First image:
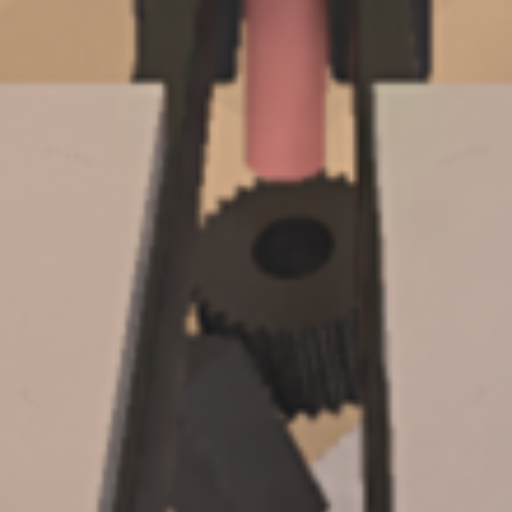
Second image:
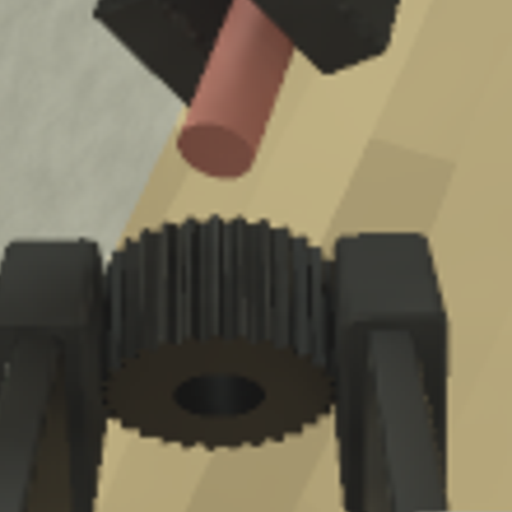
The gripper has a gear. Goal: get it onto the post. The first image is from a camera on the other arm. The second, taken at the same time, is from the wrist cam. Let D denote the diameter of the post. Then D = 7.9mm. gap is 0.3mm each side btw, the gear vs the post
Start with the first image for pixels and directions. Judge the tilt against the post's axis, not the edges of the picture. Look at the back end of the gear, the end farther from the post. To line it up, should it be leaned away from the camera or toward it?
Toward it
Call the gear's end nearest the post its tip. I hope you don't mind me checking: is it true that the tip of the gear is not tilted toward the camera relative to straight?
No
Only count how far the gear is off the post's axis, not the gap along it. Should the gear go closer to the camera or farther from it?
Closer
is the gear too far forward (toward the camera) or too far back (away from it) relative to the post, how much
too far back, 5.2 mm
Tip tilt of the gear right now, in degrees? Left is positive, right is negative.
+8°
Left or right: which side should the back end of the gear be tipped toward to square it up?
Left
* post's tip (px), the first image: [284, 159]
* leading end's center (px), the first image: [293, 247]
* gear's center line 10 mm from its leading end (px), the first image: [306, 315]
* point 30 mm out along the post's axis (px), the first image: [283, 428]
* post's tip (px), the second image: [215, 151]
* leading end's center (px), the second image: [218, 278]
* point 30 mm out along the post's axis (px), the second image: [123, 392]
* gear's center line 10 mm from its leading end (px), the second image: [218, 370]
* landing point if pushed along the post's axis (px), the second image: [253, 183]
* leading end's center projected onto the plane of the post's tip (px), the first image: [293, 133]
